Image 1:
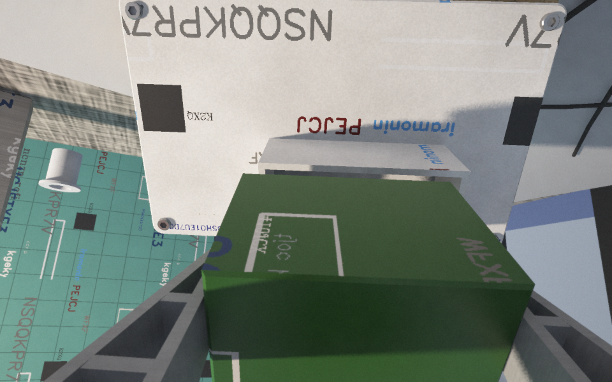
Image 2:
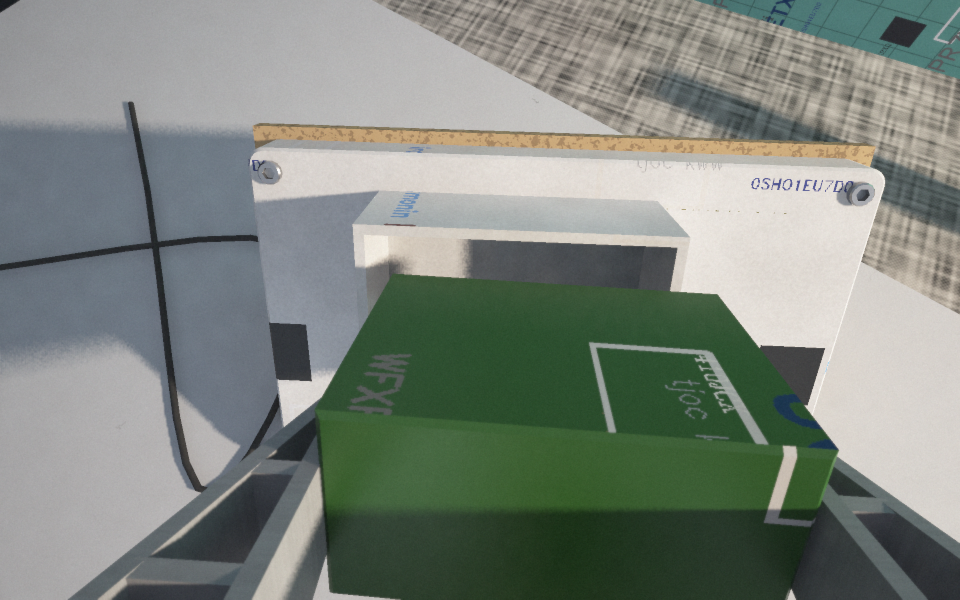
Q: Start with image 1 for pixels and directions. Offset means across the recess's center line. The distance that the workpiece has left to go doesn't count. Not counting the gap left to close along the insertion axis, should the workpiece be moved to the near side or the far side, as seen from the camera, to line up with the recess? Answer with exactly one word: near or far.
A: far
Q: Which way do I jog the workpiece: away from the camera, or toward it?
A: away
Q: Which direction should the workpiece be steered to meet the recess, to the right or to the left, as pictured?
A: It should be steered to the right.
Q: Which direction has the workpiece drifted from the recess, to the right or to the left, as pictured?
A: It has drifted to the left.
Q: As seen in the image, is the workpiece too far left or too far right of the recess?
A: Too far left
